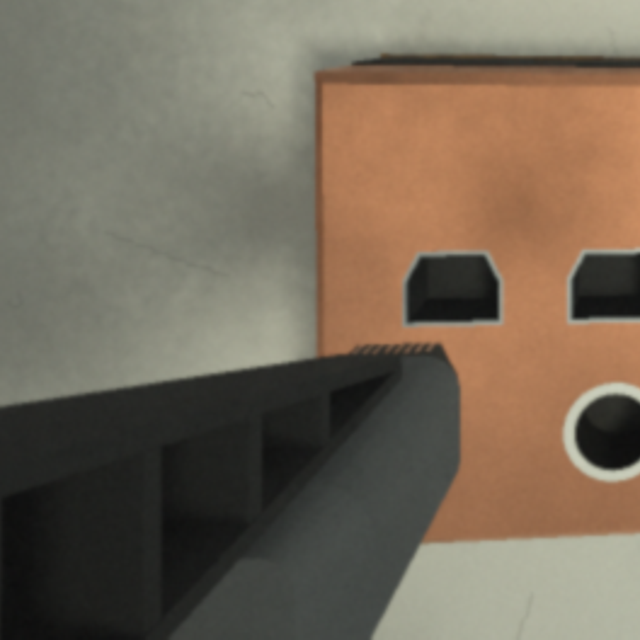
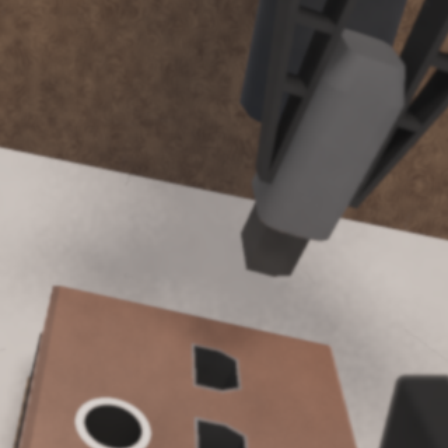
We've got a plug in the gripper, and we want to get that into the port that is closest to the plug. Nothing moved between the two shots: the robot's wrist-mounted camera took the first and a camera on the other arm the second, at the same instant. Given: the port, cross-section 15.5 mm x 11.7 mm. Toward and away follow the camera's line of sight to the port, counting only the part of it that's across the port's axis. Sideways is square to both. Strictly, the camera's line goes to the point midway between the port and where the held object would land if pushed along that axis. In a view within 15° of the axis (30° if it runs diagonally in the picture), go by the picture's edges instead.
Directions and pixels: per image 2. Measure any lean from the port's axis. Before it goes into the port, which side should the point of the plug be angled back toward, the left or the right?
It should be angled back toward the right.
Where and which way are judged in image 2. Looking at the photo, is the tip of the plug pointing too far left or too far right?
It's pointing too far left.
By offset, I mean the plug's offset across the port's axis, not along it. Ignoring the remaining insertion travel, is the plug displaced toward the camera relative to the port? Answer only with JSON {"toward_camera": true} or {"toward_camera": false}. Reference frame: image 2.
{"toward_camera": true}
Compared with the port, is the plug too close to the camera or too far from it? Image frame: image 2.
Too close
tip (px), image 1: [399, 385]
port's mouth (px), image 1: [452, 288]
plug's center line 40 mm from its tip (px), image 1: [254, 559]
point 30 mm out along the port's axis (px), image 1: [398, 356]
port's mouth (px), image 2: [216, 369]
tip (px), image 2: [265, 257]
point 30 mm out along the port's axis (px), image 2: [255, 279]
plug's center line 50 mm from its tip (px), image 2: [370, 48]
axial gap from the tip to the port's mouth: 38 mm
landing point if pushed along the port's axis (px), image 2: [213, 375]
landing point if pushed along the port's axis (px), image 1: [468, 292]
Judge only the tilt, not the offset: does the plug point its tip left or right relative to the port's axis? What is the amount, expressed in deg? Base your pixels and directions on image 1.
0°
